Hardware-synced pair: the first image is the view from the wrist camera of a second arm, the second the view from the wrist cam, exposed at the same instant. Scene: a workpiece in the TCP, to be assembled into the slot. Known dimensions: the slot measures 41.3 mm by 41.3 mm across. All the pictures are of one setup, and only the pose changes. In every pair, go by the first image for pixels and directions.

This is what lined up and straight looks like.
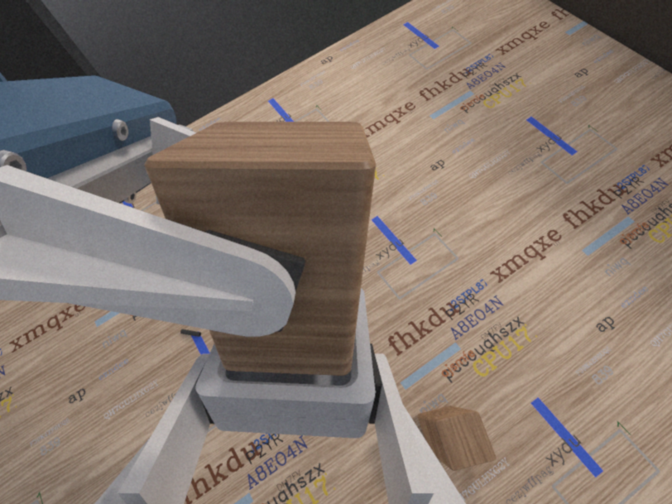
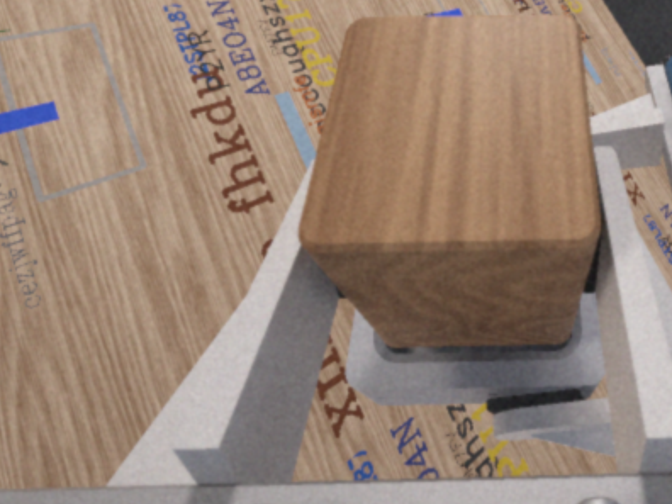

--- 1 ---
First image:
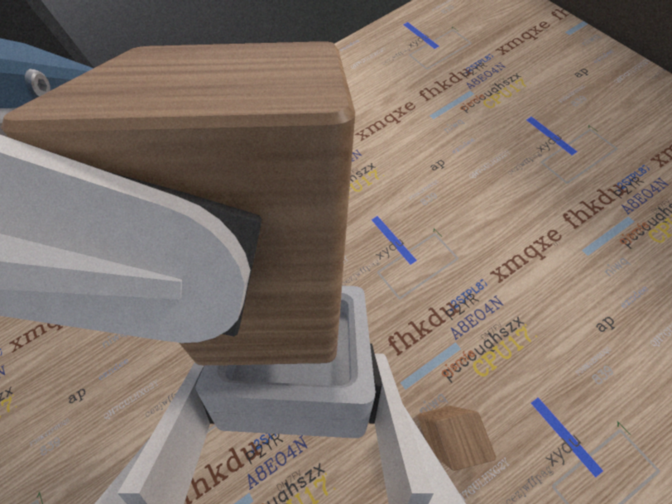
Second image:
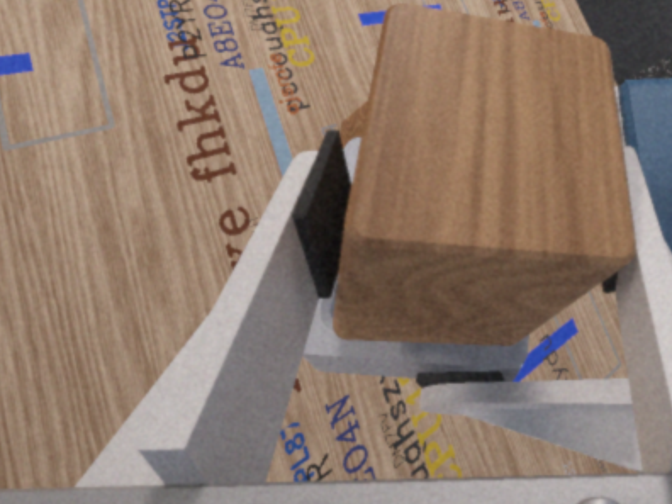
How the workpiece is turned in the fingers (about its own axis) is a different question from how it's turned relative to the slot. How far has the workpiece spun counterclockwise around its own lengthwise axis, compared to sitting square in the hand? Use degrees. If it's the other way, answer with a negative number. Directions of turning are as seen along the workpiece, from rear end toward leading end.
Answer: 0

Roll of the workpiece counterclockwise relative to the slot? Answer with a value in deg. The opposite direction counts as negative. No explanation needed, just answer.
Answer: 4

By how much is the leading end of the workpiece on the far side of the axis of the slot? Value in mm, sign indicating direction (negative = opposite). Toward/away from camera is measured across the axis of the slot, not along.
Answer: -2.2

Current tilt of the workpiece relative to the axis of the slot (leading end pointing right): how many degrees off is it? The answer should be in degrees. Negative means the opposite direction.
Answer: 2
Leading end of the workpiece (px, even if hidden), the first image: (271, 307)
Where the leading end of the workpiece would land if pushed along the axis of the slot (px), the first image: (276, 337)

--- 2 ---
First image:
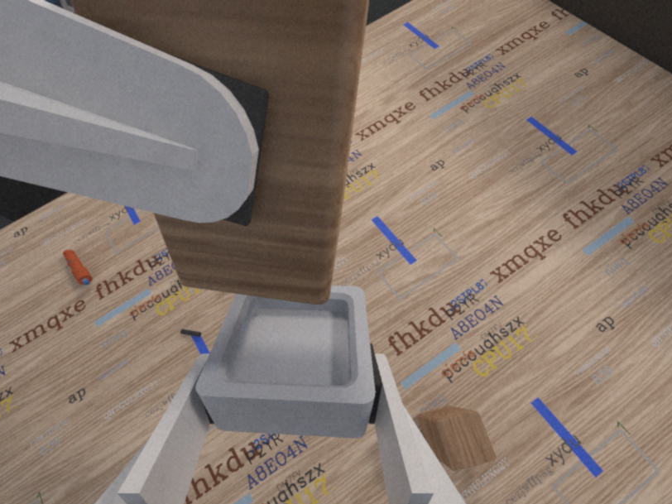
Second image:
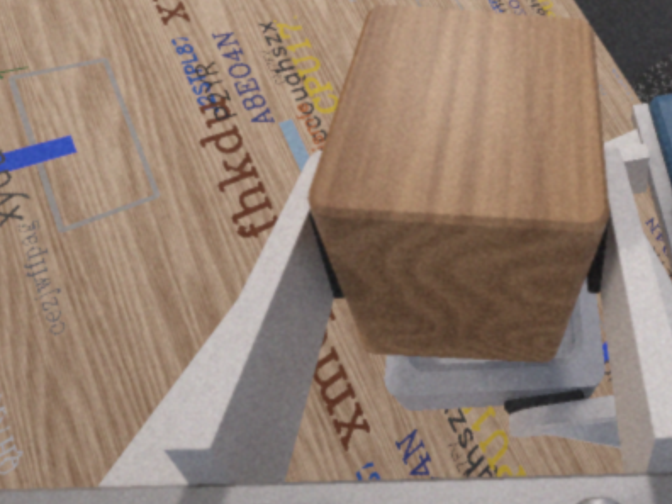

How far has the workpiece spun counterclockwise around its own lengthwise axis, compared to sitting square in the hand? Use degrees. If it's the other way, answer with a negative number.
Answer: -2

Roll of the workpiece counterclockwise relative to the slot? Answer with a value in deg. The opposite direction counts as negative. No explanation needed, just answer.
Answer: -4

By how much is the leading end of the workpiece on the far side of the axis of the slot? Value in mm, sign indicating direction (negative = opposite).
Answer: 6.6

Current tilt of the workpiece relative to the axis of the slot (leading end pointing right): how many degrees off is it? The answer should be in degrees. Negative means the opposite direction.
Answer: -3
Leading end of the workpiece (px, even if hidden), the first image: (270, 253)
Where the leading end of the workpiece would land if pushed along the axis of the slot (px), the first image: (279, 319)

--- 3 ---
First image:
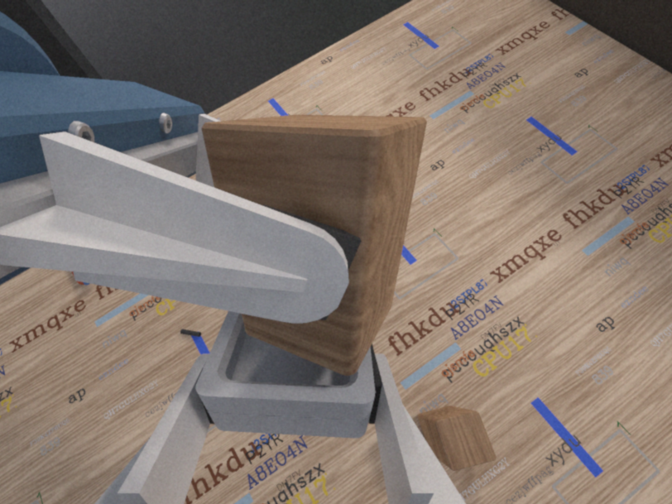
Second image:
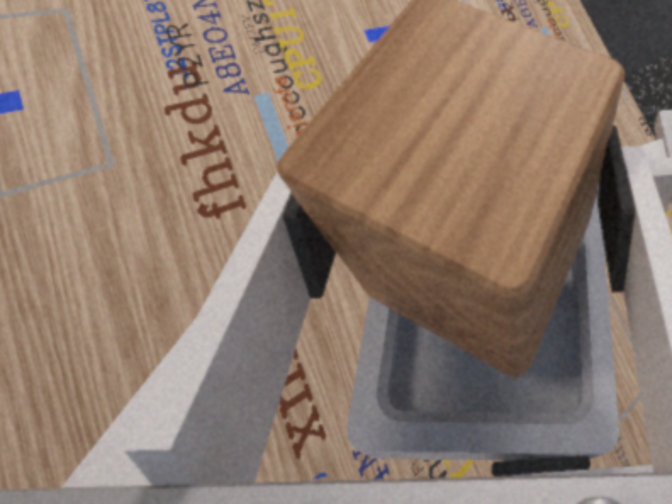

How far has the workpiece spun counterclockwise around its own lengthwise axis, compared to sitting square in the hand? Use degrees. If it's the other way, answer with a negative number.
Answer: -27

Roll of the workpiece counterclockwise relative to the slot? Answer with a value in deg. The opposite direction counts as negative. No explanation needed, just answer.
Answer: -25

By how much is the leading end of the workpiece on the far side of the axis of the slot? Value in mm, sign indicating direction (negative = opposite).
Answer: 1.3

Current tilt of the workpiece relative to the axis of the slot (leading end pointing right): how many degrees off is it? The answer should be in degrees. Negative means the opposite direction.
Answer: 0
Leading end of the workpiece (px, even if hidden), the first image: (322, 318)
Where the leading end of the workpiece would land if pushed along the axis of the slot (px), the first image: (322, 326)

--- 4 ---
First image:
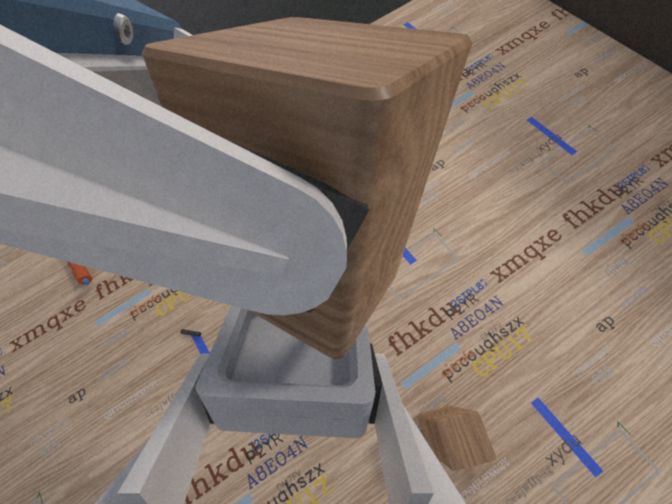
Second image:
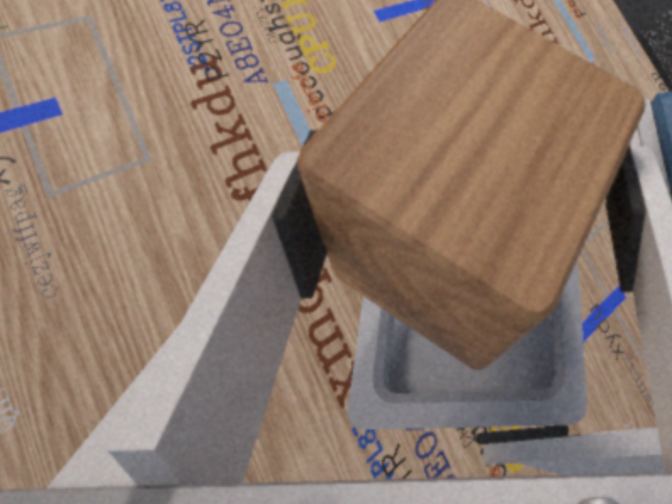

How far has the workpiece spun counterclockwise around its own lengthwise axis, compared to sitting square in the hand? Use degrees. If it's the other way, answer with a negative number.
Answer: -29

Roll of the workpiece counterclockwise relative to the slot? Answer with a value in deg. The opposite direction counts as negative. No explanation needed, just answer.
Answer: -29

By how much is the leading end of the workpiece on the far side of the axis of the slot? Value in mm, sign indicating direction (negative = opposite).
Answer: 2.3

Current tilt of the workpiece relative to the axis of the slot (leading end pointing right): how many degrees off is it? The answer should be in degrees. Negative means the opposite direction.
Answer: 0
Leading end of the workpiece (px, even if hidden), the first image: (317, 286)
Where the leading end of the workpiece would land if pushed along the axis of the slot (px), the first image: (317, 324)
